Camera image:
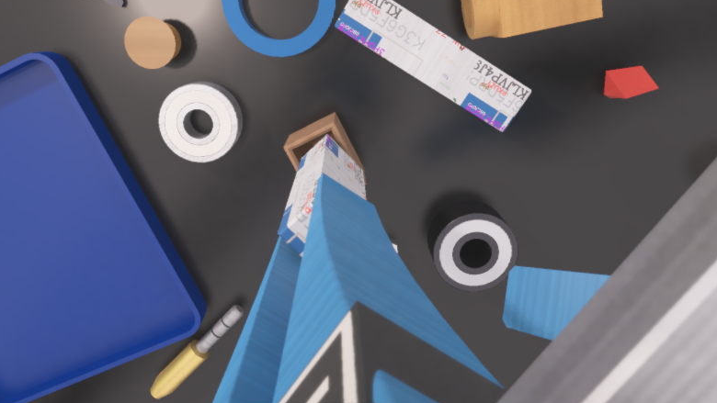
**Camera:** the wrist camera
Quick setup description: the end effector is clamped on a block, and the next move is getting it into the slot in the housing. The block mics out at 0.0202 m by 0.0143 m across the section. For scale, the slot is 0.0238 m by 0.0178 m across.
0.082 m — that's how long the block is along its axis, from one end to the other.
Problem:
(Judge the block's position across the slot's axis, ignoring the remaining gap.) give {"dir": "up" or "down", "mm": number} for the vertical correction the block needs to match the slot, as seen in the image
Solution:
{"dir": "down", "mm": 1.6}

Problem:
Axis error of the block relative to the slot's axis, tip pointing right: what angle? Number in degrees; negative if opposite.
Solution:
0

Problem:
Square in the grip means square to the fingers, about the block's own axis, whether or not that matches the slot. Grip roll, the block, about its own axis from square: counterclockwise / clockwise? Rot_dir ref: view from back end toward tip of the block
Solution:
clockwise

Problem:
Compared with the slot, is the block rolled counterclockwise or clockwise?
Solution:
counterclockwise

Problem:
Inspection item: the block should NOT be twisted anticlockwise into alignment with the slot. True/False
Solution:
True

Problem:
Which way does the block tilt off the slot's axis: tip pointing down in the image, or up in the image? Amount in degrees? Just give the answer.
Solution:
0°

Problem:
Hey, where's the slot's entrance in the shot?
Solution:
(325, 166)

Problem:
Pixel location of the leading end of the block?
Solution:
(332, 163)

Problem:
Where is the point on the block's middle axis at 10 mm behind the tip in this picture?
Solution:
(331, 170)

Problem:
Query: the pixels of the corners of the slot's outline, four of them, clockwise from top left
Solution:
(291, 150), (331, 130), (358, 182), (319, 200)

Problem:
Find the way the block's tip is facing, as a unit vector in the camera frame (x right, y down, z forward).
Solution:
[0.02, -0.27, 0.96]

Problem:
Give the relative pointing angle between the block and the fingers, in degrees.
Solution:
2

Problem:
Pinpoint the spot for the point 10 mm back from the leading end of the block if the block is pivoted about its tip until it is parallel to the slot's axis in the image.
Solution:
(331, 170)

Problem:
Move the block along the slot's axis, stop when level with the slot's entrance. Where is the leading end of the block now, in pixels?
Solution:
(332, 162)
